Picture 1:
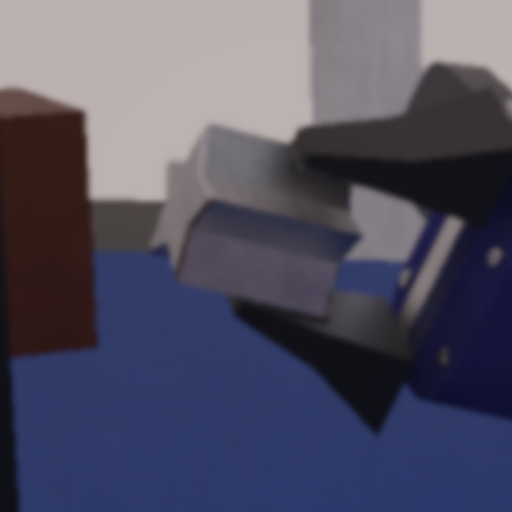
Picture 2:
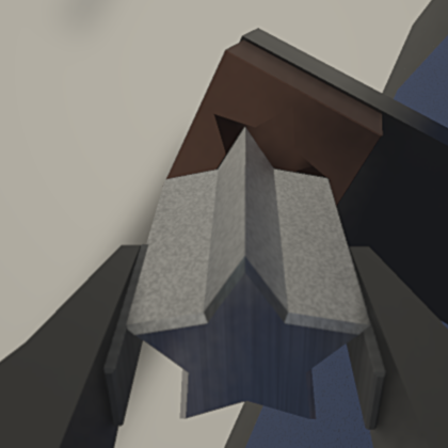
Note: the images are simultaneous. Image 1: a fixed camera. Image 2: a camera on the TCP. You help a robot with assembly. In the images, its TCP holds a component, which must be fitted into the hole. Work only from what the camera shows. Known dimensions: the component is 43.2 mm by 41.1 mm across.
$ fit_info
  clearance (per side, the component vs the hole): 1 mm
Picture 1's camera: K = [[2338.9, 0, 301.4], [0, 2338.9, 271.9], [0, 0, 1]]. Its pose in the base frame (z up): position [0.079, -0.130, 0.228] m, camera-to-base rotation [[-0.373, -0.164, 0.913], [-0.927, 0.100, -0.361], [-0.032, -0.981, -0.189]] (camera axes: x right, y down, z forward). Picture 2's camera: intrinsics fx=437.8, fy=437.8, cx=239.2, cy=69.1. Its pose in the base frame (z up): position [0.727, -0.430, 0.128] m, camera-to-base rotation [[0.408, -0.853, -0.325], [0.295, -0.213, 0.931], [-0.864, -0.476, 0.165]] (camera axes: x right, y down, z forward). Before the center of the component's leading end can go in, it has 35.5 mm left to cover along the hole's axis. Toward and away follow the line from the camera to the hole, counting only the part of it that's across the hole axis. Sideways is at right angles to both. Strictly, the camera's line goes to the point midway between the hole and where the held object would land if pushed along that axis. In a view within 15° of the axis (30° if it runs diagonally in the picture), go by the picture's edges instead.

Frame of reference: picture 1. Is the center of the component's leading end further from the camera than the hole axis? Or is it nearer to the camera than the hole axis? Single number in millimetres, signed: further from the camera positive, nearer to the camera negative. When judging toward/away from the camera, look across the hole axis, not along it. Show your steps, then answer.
Picture 1: leading end at (179, 202), hole at (58, 212)
Picture 2: leading end at (246, 198), hole at (261, 163)
Let g be the gap along the axis, d the offset away from picture 1's camera, and s the offset downward in picture 1
s ≈ 0.3 mm
In picture 1 it looks 32.2 mm out along the axis: 0.96 g - 0.27 d = 32.2
In picture 2 it looks 10.1 mm out along the axis: 0.48 g - 0.87 d + 0.11 s = 10.1
Solving: g = 35.9 mm, d = 8.2 mm
Answer: 8.2
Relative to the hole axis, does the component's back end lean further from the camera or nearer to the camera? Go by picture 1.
further
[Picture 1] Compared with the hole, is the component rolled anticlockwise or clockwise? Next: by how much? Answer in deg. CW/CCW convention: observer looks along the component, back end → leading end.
25° anticlockwise
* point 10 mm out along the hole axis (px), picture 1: (95, 209)
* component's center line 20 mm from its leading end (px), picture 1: (248, 219)
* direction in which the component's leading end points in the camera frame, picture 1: [-0.89, -0.22, -0.39]
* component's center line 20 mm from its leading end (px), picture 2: (246, 253)
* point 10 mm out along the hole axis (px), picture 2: (254, 176)
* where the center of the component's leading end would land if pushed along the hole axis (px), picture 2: (274, 148)
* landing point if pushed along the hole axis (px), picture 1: (50, 214)
